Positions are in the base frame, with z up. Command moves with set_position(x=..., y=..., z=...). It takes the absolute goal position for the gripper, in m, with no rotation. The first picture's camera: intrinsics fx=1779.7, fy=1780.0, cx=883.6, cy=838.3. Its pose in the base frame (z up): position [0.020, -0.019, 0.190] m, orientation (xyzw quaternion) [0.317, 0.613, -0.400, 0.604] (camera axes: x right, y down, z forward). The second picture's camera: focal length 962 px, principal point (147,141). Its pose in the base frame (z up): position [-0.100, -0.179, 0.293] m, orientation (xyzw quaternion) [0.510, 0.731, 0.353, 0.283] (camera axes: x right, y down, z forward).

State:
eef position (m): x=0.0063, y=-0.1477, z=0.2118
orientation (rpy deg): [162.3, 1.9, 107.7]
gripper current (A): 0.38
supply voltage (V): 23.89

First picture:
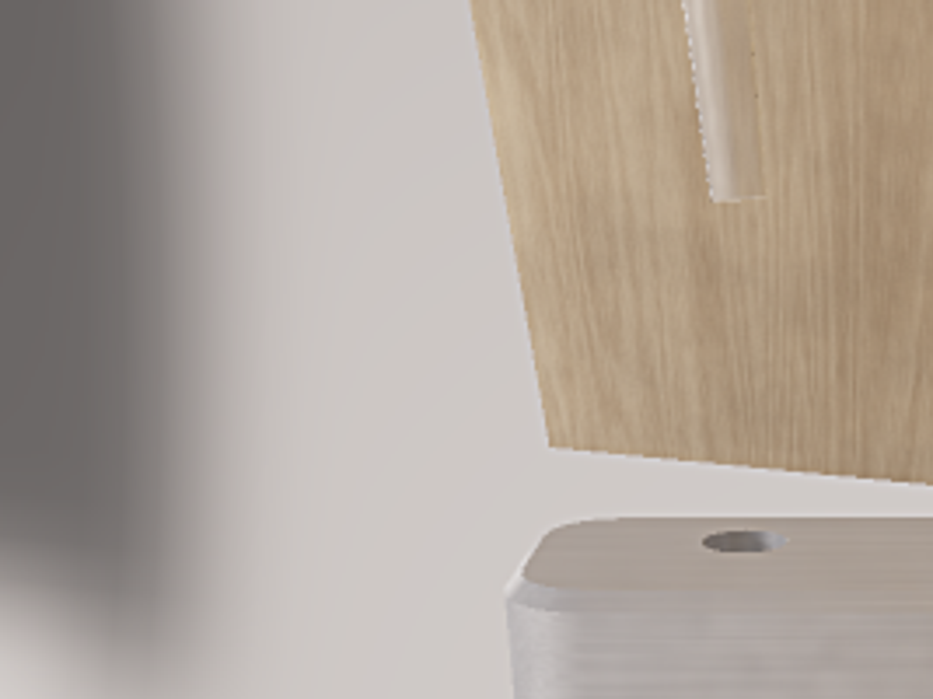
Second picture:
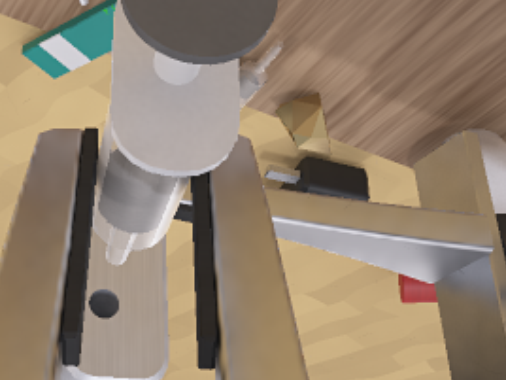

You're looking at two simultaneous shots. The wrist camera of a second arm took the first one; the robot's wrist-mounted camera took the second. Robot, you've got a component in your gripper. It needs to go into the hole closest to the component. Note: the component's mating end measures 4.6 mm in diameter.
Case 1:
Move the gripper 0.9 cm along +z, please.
set_position(x=0.0063, y=-0.1477, z=0.2208)

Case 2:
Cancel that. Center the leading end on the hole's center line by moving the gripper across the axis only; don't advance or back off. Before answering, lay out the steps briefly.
Now at x=0.0063, y=-0.1477, z=0.2118
Move by x=-0.0002, y=0.0026, z=-0.0001
x: 0.0063 - 0.0002 = 0.0061
y: -0.1477 + 0.0026 = -0.1451
z: 0.2118 - 0.0001 = 0.2117
=> set_position(x=0.0061, y=-0.1451, z=0.2117)
